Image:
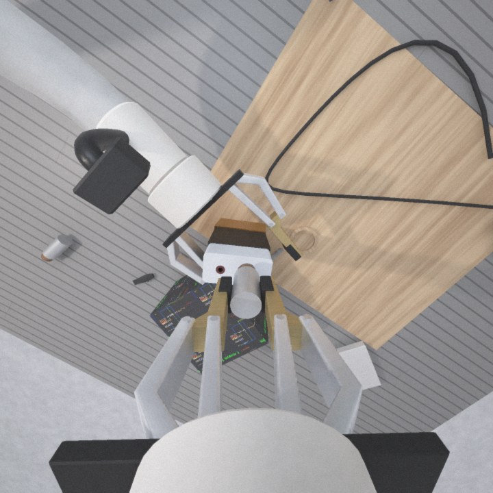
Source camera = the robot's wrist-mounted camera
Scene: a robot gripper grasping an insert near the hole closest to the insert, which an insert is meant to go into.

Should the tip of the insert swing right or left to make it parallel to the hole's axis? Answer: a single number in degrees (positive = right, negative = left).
-1.2

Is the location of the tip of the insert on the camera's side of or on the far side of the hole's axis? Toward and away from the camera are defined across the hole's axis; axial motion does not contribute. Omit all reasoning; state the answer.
camera's side

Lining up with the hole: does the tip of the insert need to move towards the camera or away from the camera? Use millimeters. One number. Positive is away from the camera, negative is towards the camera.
+4.9

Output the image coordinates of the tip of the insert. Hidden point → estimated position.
(246, 272)

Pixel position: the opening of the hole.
(246, 272)

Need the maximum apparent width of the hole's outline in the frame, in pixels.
20 px

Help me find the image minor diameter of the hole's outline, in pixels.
18 px

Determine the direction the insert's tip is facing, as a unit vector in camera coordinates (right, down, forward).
[0.01, -0.33, 0.94]

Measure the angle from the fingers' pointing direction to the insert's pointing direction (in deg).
1.5°

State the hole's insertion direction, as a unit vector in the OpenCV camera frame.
[-0.01, -0.33, 0.94]

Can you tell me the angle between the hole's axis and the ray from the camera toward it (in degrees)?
25.8°

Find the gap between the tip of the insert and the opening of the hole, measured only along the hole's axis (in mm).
9.5 mm

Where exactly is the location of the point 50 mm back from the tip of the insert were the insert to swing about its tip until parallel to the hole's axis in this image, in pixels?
(247, 303)

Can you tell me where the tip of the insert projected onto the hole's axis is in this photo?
(246, 276)

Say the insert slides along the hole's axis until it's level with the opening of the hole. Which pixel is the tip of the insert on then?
(246, 267)
